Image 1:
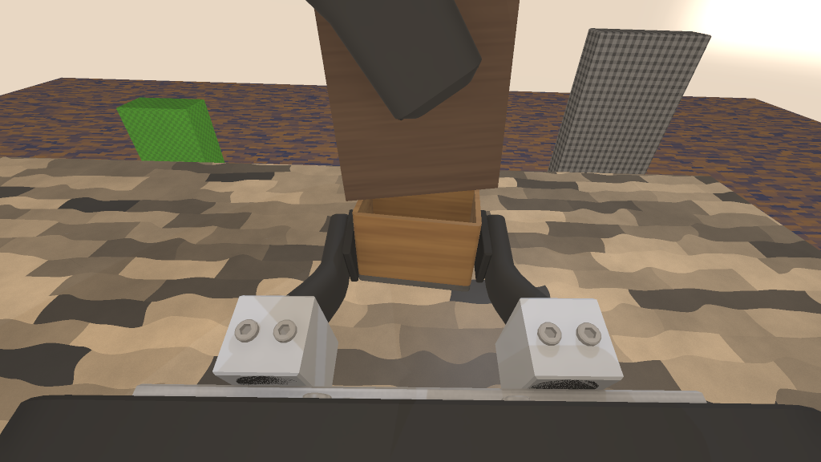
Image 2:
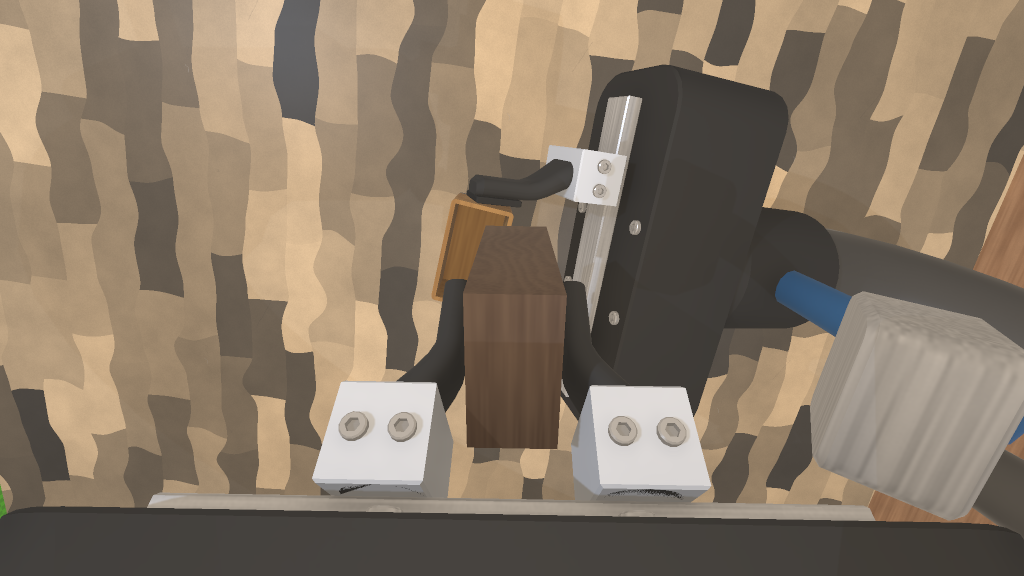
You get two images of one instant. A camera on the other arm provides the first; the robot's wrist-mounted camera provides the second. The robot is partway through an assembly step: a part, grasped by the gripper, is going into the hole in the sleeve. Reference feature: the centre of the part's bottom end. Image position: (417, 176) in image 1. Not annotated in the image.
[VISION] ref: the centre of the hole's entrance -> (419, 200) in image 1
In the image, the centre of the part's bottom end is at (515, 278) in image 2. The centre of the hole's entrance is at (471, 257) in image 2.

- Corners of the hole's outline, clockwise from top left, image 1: (371, 180), (474, 189), (476, 223), (357, 212)
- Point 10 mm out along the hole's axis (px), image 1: (420, 168)
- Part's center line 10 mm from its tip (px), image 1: (416, 133)
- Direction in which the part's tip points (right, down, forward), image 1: [0.04, 0.83, 0.55]
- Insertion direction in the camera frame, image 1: [-0.03, 0.81, 0.59]
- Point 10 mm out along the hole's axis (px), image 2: (469, 264)
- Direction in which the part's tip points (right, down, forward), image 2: [0.01, -0.33, 0.94]
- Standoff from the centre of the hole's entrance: 15.3 mm
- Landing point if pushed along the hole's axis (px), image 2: (512, 265)
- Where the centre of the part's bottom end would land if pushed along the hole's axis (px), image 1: (415, 229)

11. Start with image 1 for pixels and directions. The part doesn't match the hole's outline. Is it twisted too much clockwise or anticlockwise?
anticlockwise

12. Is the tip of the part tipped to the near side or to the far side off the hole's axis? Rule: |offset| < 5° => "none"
none

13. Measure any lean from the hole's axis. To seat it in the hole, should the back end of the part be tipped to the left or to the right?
right

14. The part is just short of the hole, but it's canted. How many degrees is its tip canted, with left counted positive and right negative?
-3.6°

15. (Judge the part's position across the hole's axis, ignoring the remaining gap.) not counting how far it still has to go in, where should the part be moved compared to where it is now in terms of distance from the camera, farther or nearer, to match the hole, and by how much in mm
farther, 14.0 mm

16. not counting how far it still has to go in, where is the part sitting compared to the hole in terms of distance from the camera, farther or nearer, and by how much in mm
nearer, 14.0 mm

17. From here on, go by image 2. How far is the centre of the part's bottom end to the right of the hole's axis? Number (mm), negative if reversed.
13.7

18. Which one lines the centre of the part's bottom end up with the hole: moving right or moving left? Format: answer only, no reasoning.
Left

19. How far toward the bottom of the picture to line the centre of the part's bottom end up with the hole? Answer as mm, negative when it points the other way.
-3.0

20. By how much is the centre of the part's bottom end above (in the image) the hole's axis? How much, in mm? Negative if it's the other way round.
-3.0

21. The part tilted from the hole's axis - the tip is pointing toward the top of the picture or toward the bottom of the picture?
Up

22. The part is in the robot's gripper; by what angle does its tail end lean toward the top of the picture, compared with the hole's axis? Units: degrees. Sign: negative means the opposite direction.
-3.1
